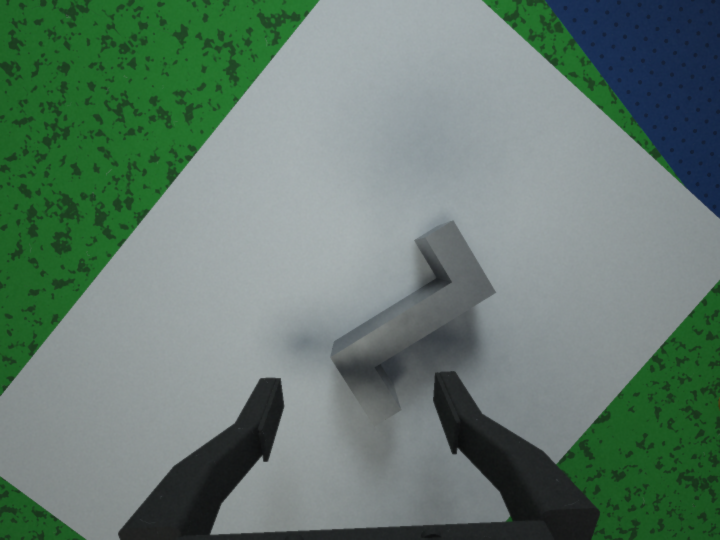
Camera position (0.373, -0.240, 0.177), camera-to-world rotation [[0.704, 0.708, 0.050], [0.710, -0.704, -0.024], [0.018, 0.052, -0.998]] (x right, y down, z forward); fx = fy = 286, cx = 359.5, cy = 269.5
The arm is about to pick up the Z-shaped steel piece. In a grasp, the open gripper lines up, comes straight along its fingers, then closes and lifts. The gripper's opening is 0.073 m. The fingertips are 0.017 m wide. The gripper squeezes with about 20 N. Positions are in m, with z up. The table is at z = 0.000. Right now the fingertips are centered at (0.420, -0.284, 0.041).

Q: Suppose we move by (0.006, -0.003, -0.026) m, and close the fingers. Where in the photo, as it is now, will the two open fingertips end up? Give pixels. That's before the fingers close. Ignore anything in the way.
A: (298, 382) and (424, 377)

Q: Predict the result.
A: It's held firmly, and lifts cleanly.

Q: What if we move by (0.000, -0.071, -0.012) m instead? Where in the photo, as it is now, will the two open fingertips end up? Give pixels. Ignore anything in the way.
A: (194, 473) and (332, 468)

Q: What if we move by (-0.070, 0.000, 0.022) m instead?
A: (141, 296) and (327, 291)

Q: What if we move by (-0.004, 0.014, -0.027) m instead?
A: (307, 348) and (434, 343)

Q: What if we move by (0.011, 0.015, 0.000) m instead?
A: (321, 384) and (471, 379)

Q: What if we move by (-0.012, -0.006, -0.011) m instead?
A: (264, 373) and (404, 368)

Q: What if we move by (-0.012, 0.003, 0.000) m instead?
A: (268, 371) and (420, 365)

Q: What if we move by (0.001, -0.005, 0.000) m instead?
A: (276, 400) and (427, 395)
